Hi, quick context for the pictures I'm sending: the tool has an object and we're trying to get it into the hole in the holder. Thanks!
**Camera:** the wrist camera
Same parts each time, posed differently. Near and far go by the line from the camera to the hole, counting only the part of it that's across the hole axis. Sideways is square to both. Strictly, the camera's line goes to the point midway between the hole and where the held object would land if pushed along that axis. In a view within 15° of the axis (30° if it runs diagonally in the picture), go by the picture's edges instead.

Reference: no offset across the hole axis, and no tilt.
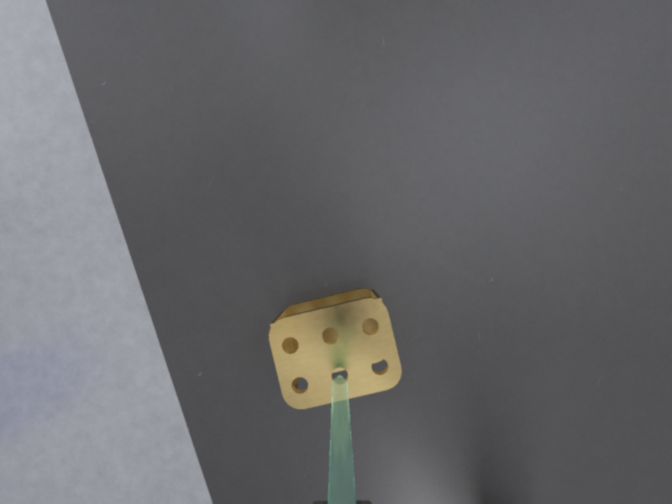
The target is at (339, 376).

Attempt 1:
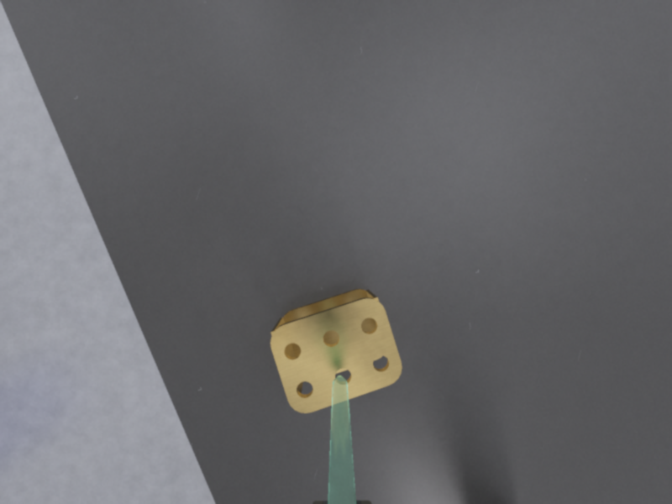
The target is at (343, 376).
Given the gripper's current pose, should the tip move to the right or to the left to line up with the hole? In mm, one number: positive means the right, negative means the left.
2.8
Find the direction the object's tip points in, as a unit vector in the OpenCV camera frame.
[0.01, -0.01, 1.00]

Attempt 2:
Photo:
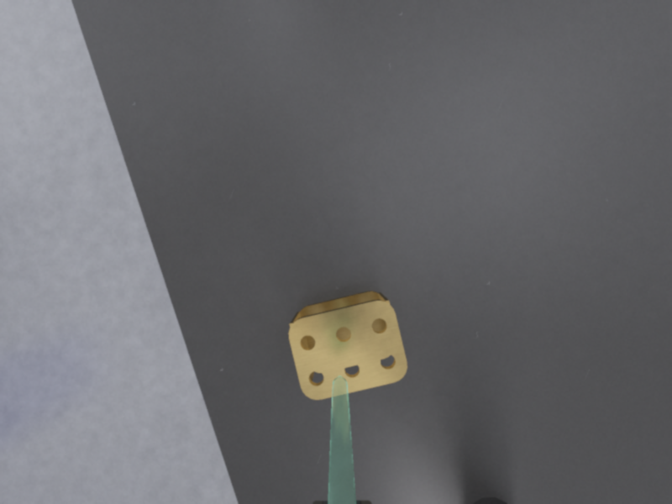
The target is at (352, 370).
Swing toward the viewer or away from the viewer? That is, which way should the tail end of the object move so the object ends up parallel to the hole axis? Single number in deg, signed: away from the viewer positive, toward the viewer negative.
0
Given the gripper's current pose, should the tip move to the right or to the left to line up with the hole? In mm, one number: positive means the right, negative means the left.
10.6
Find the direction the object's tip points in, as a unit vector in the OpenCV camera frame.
[0.01, -0.01, 1.00]

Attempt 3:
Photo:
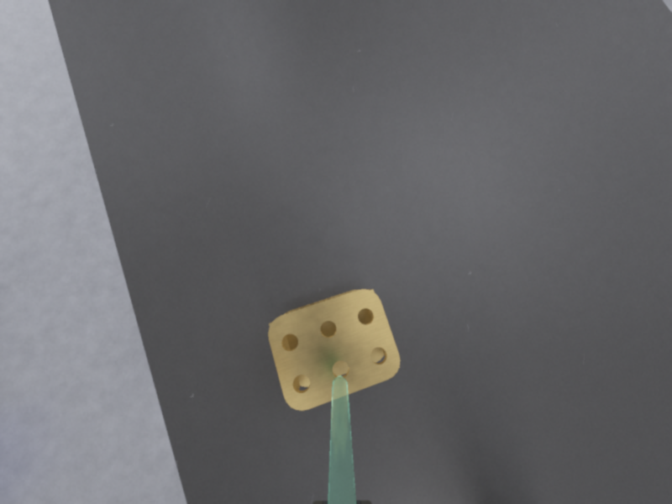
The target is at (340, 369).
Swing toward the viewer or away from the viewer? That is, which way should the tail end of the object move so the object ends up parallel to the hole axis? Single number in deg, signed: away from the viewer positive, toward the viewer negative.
-9
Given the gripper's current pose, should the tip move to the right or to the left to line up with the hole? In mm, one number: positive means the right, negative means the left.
1.8
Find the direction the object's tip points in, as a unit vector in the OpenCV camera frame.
[0.01, -0.01, 1.00]

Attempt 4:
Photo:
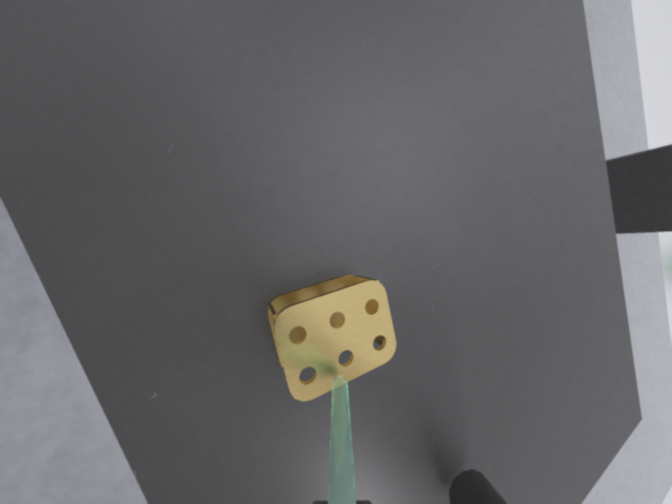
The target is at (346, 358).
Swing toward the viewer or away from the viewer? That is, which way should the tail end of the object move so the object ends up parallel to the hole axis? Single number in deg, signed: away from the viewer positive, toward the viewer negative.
15
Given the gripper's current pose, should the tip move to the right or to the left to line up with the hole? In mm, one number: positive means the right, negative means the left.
12.9
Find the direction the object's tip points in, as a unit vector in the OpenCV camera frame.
[0.01, -0.01, 1.00]

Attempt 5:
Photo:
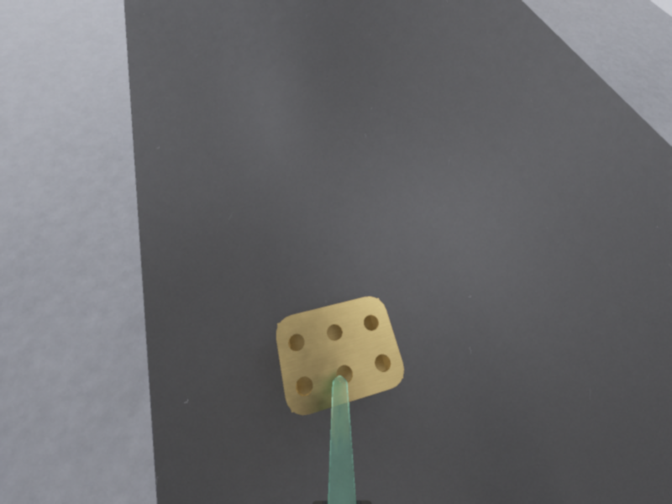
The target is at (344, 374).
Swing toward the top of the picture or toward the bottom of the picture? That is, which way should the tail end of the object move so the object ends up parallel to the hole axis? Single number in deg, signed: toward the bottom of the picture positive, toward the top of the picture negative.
-21
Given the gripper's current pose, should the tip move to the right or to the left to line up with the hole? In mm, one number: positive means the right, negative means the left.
4.0
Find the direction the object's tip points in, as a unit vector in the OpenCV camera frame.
[0.01, -0.01, 1.00]

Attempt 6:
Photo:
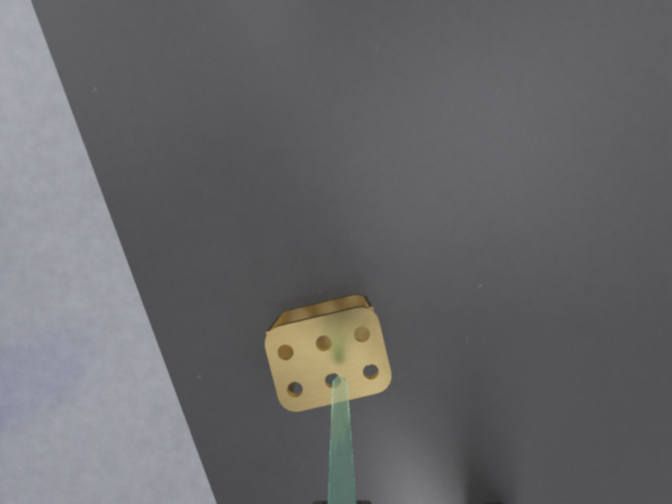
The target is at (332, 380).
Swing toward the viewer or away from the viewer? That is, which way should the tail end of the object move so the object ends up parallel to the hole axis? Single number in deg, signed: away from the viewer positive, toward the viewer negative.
2
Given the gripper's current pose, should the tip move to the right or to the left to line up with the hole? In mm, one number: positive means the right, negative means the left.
-5.7
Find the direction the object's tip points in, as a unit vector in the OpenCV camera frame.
[0.01, -0.01, 1.00]
